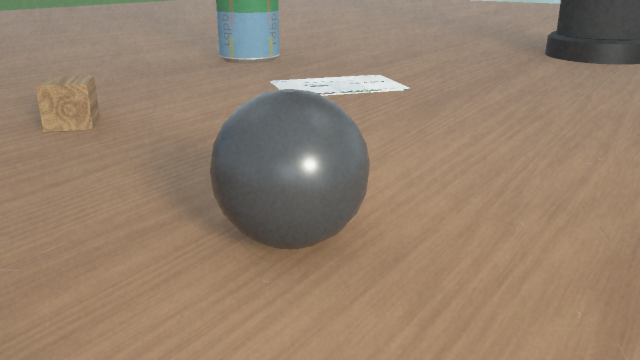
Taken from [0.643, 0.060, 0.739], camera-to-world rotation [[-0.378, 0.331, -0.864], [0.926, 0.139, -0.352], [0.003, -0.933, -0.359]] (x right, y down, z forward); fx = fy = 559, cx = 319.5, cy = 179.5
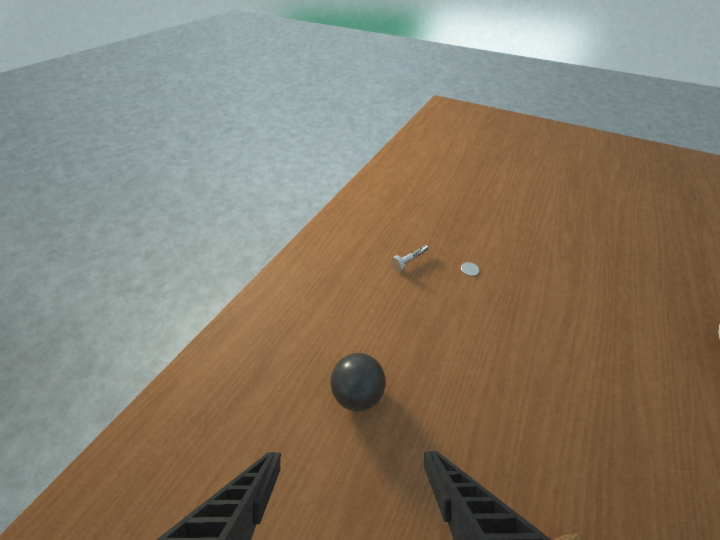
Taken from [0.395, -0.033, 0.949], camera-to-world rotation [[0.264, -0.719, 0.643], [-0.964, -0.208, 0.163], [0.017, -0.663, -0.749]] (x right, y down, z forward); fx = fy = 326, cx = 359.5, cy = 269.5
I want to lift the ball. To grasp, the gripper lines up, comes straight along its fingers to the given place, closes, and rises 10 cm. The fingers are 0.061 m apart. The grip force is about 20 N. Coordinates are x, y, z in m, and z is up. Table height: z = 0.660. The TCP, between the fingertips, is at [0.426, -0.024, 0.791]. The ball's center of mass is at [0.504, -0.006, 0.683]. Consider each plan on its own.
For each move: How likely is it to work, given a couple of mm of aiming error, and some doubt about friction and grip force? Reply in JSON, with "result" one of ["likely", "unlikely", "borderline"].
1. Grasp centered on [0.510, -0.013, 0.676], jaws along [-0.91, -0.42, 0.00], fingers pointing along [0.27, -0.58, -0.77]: {"result": "likely"}
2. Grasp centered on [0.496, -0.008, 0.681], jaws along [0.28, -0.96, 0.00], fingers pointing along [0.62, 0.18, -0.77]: {"result": "likely"}
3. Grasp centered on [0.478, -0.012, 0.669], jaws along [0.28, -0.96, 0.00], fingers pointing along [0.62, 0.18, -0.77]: {"result": "unlikely"}
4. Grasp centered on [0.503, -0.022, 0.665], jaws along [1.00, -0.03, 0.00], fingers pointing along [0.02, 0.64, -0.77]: {"result": "unlikely"}
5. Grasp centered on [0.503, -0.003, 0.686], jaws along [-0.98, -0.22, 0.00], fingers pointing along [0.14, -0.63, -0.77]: {"result": "likely"}
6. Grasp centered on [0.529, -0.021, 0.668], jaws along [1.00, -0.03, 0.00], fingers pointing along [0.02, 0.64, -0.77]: {"result": "unlikely"}
